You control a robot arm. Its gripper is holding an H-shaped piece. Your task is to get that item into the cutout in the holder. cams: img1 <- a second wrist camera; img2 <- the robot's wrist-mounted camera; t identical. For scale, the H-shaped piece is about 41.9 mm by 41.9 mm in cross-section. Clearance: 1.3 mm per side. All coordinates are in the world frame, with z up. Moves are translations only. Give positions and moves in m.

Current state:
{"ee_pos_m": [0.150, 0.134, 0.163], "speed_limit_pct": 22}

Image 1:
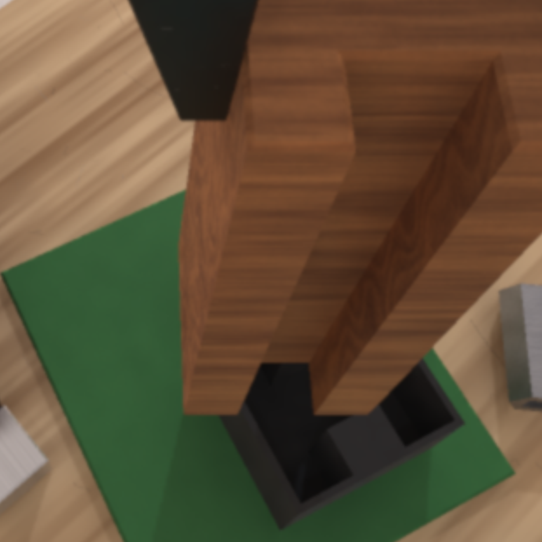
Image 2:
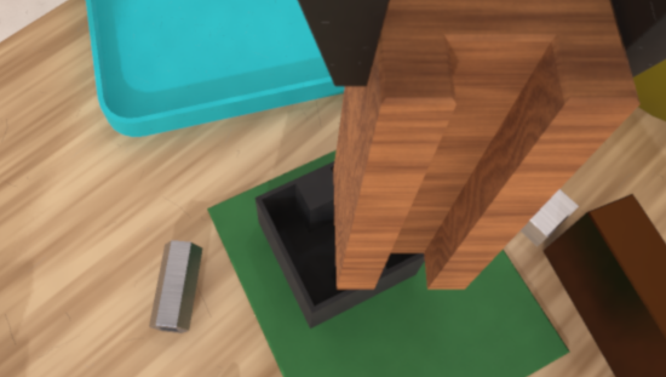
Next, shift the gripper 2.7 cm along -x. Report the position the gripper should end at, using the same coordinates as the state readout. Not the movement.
[0.123, 0.134, 0.163]
